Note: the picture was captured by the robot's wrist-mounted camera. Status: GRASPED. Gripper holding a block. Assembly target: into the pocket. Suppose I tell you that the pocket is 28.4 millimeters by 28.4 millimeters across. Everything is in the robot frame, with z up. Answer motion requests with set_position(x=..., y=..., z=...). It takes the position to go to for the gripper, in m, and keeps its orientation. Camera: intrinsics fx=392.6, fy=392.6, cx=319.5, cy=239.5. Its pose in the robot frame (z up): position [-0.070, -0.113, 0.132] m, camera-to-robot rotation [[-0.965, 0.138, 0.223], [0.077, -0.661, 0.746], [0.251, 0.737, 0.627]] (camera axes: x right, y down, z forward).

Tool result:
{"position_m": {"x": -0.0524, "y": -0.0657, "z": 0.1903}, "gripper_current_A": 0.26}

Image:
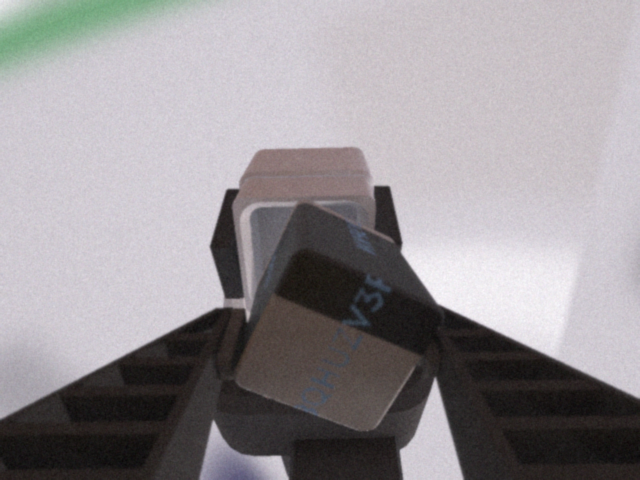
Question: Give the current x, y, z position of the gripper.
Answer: {"x": -0.0524, "y": -0.0657, "z": 0.1903}
